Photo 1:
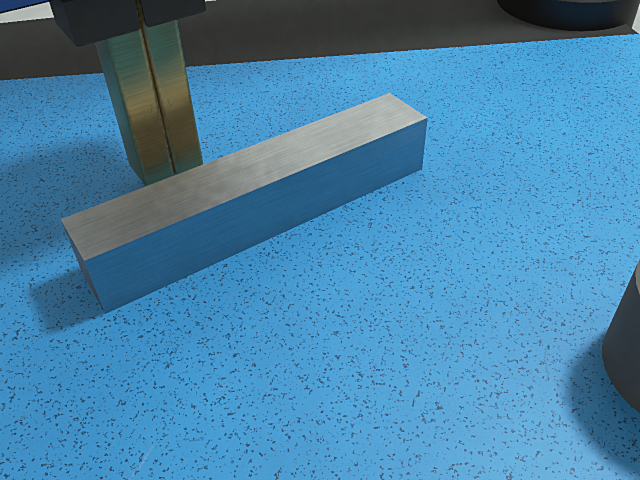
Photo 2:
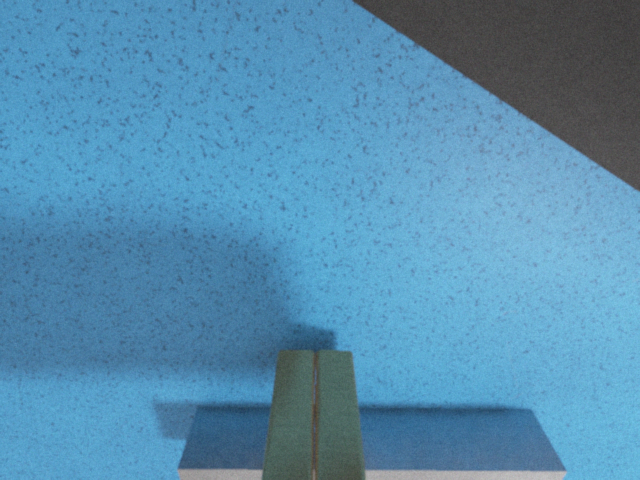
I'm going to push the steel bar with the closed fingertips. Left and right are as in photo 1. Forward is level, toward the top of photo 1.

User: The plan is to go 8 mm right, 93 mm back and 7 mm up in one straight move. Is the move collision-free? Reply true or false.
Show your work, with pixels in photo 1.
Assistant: Path of the gripper's tip: [166, 164] to [135, 312]
Height above the table: 9 mm to 16 mm
After 28 mm, a finger hits the steel bar at [155, 182].
Answer: false
